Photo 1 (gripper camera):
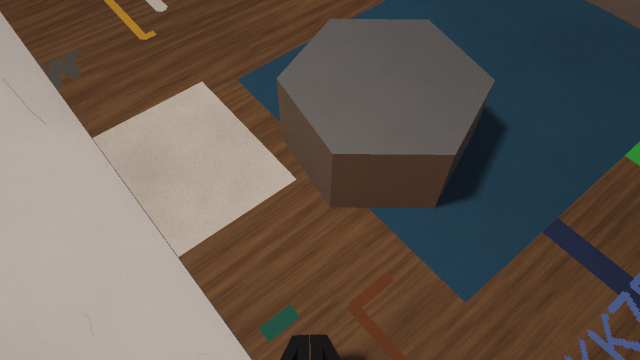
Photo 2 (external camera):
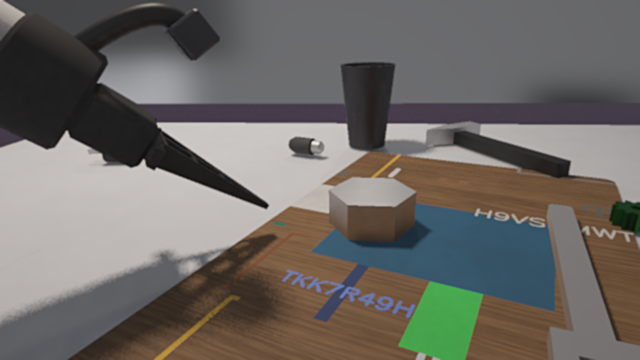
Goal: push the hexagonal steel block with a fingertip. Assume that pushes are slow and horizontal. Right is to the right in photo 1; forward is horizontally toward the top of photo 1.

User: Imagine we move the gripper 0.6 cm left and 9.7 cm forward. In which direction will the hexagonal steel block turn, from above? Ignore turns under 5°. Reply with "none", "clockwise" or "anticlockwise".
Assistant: clockwise

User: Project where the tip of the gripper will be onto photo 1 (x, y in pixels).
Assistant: (297, 61)

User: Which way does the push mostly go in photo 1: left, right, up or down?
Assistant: up

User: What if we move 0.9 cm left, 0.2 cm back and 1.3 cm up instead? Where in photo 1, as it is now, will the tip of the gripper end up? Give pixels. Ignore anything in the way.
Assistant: (268, 334)
